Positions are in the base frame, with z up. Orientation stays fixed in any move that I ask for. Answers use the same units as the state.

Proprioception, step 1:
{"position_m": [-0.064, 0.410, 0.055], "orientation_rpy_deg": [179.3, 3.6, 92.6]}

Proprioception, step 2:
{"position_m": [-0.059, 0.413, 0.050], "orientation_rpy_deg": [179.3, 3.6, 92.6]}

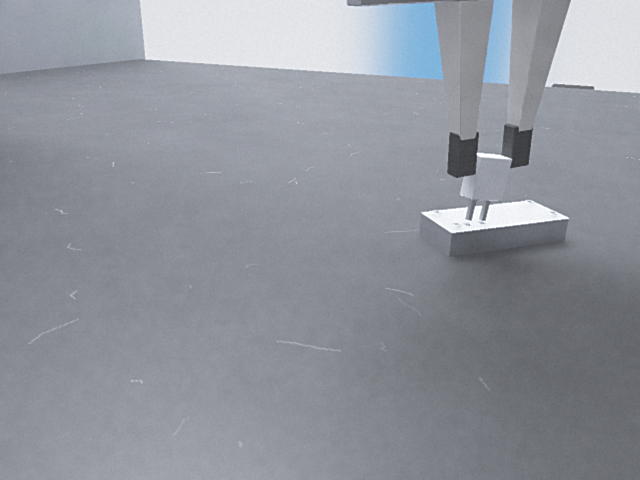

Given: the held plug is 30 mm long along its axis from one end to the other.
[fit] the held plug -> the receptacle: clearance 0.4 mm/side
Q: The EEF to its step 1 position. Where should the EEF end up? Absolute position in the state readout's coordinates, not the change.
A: [-0.064, 0.410, 0.055]
